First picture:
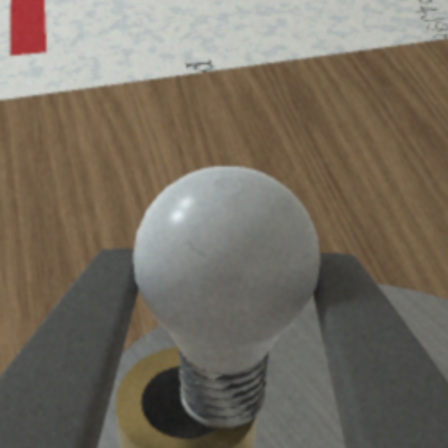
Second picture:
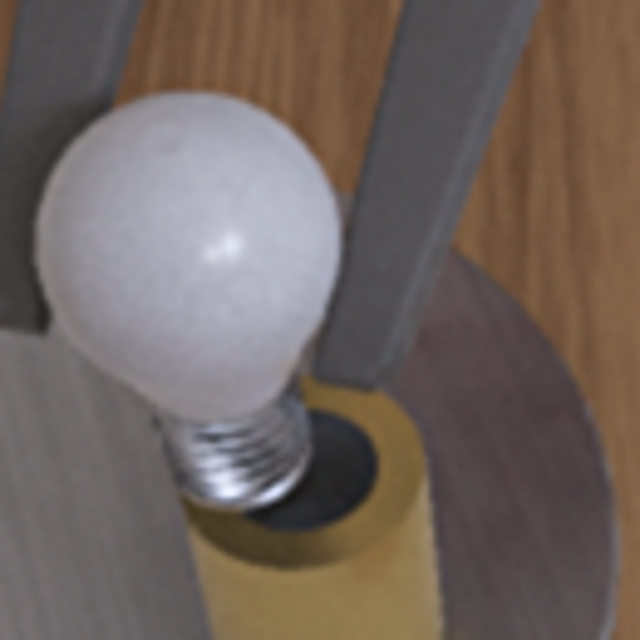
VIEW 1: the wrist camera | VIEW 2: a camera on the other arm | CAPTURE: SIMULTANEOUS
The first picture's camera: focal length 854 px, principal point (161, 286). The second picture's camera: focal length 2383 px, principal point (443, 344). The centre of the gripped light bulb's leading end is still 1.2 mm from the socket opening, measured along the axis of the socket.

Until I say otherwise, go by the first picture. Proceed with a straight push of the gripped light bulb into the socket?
Not yet. Swing the gripped light bulb's tail end 2° toward the viewer, pivoting on its lower end. Shift the gripped light bulb 5.9 mm to the left. Then guide it straight in.
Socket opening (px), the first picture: (186, 400)
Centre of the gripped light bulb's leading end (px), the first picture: (222, 396)
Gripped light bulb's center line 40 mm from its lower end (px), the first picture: (227, 201)
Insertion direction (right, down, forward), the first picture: [0.04, 0.70, 0.72]
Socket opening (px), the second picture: (301, 469)
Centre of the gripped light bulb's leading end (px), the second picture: (239, 453)
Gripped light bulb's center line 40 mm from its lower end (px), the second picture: (170, 161)
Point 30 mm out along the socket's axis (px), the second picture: (263, 251)
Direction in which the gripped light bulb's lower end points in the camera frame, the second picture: [0.07, 0.63, 0.77]
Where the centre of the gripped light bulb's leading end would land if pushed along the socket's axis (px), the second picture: (240, 461)
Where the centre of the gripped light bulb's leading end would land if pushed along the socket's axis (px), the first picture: (222, 400)
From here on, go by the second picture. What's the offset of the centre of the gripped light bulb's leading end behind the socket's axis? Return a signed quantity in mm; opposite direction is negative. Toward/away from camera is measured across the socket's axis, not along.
2.4
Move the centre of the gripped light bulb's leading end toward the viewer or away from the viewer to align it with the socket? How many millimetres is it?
Toward, 2.4 mm
